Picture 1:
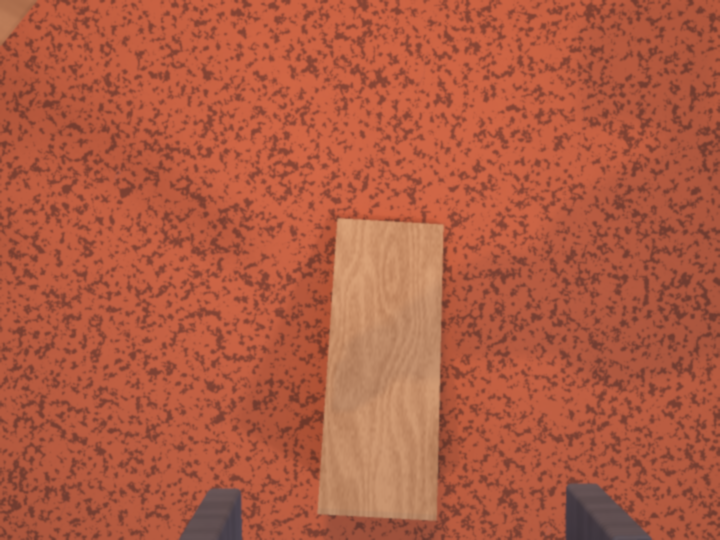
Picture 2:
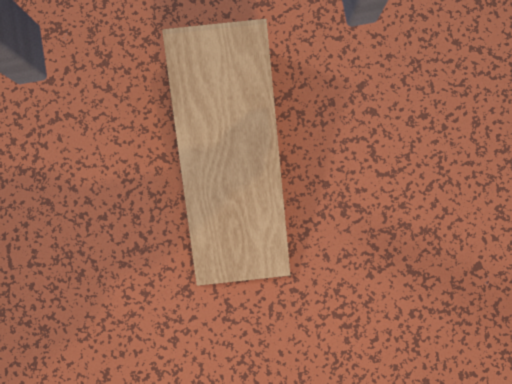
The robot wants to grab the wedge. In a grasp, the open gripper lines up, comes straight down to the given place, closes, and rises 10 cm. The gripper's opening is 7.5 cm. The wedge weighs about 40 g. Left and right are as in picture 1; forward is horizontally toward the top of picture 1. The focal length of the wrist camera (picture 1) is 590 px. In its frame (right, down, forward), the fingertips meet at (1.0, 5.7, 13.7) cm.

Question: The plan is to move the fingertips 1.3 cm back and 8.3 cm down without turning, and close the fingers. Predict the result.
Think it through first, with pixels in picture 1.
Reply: Open fingertips: (284, 451) and (485, 448)
Their height above the table: 0.4 cm
Way in: clear.
The fingers overlap it by 2.6 cm from their tips.
Width at the pads: 3.9 cm
Once gripped, the pads press on it head-on.
Weight: about 40 g
Center of mass: (381, 394), 2.3 cm horizontally from the middle of where it's gripped
The pads can hold that.
Answer: It's held firmly, and lifts cleanly.

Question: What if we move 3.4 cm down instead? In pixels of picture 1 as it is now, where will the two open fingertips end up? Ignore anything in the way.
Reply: (264, 464) and (523, 461)
